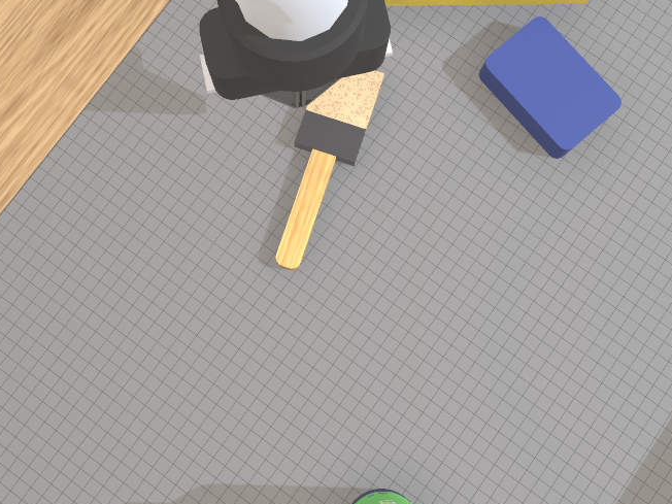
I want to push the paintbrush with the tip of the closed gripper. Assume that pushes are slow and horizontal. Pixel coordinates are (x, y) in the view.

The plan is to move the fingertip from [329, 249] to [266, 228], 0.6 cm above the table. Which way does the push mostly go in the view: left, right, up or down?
left

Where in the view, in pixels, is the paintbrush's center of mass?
[326, 147]

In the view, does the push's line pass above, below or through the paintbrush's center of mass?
Below it

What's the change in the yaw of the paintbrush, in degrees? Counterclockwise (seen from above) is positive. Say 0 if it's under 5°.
-22
